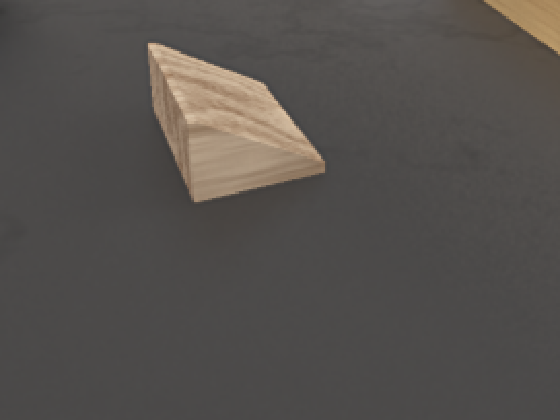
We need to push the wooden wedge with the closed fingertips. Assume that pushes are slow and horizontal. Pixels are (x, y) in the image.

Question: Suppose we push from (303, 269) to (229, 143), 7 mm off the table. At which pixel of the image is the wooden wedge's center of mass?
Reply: (216, 117)

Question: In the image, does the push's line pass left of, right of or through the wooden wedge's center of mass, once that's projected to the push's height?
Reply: Through it

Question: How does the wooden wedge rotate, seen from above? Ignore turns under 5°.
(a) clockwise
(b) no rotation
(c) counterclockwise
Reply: b
